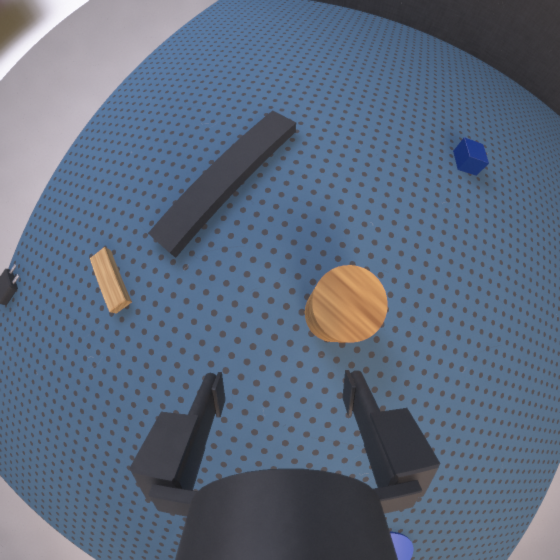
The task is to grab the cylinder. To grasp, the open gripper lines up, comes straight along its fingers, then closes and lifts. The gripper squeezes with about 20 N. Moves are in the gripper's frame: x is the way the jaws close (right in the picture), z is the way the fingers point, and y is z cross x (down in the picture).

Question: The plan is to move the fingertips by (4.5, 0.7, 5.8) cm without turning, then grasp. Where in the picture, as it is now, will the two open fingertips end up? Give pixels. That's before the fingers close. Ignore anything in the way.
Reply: (298, 350) and (383, 345)

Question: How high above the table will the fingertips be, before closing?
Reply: 4.2 cm

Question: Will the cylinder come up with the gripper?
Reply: No

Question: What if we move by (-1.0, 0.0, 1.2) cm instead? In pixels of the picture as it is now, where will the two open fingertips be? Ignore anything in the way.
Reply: (210, 374) and (322, 374)

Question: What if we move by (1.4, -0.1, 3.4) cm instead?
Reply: (253, 356) and (353, 353)

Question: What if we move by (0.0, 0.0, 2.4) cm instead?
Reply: (230, 365) and (336, 363)

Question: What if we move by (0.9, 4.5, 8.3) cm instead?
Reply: (256, 375) and (331, 373)

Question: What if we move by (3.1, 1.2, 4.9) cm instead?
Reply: (279, 362) and (368, 358)

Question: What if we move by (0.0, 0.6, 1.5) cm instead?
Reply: (229, 380) and (338, 378)
